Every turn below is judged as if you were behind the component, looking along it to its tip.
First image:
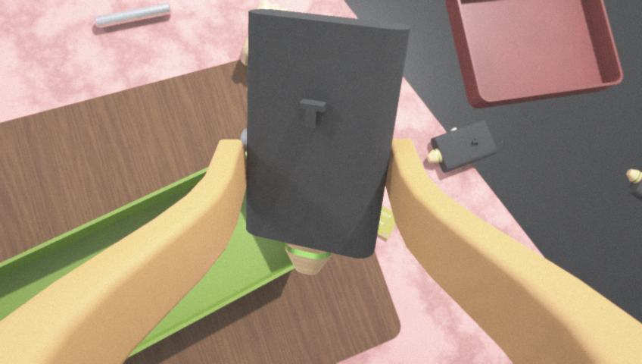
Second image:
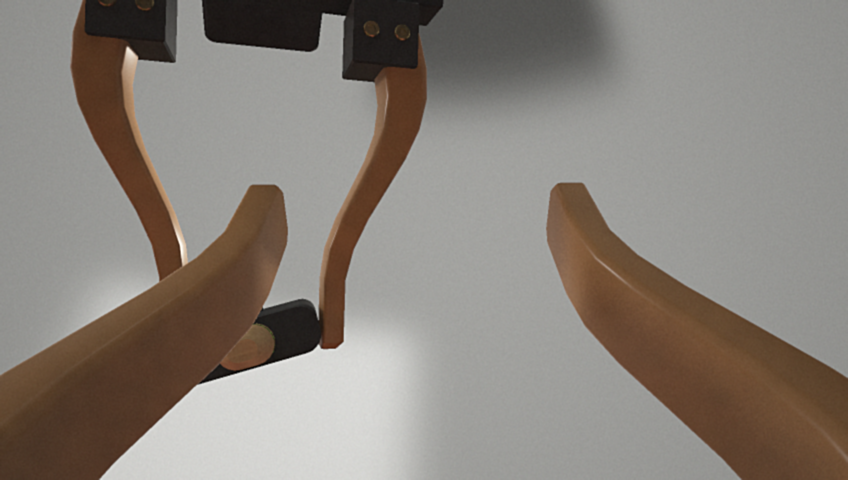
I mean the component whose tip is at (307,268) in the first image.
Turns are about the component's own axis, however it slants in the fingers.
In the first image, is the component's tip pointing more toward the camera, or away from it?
Away
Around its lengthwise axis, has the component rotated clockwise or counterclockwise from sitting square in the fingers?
Clockwise
